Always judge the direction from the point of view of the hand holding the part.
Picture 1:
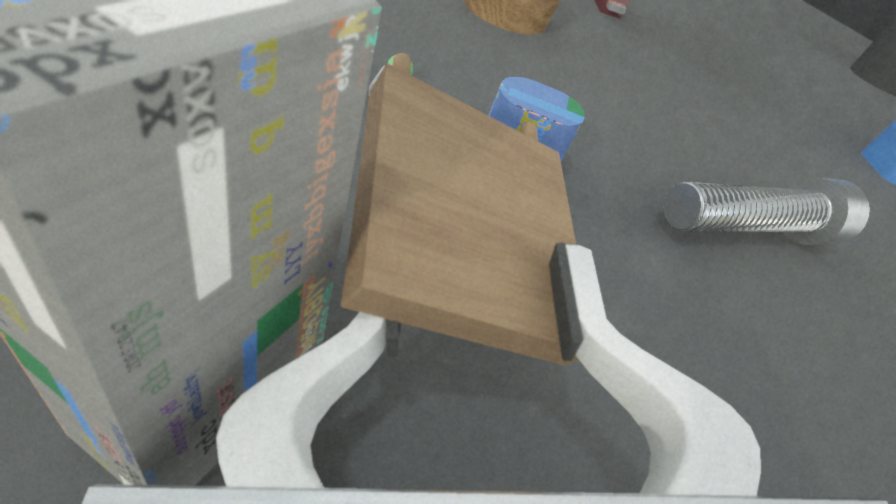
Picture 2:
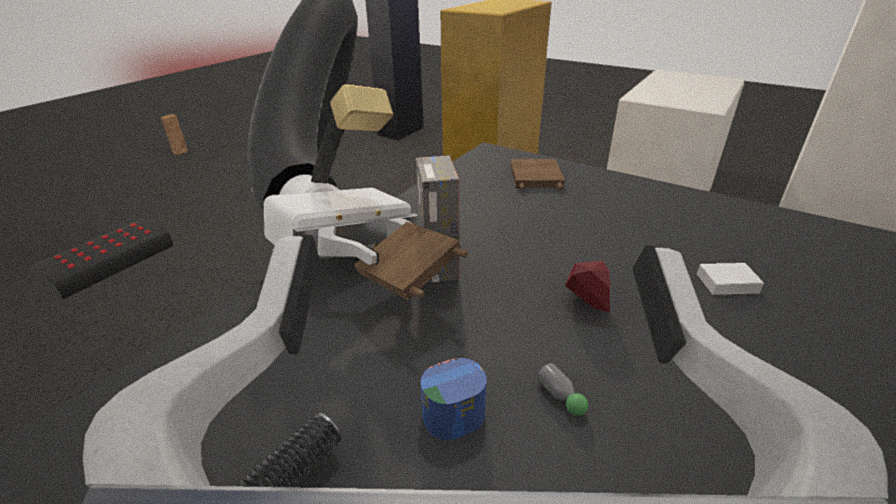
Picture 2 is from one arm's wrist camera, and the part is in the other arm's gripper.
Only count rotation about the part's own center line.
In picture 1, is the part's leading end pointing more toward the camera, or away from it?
away

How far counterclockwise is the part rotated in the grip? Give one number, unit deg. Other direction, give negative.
-30
